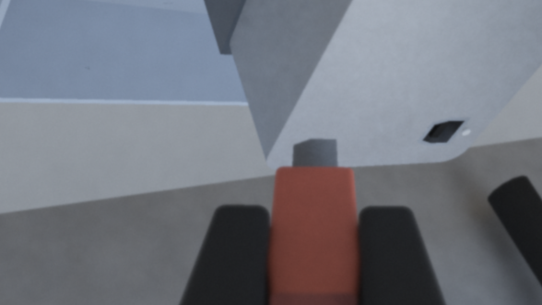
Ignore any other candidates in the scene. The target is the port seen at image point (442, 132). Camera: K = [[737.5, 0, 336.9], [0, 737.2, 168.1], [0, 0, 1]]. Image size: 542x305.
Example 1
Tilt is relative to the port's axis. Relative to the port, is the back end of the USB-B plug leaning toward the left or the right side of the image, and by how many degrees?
Toward the left side, 6 degrees

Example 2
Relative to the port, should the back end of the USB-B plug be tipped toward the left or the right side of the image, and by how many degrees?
Toward the right side, 6 degrees

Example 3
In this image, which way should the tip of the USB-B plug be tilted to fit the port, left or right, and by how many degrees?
Left, 6 degrees

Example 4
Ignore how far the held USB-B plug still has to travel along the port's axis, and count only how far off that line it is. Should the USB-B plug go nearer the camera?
No

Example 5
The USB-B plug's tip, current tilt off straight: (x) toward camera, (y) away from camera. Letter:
y

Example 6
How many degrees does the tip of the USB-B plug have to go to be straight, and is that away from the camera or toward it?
33°, toward the camera

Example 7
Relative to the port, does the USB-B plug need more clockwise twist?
Yes.

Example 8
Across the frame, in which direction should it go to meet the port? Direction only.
right

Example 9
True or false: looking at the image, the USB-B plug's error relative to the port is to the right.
False

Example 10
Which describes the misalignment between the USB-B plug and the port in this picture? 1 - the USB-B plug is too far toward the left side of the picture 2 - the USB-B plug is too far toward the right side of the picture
1
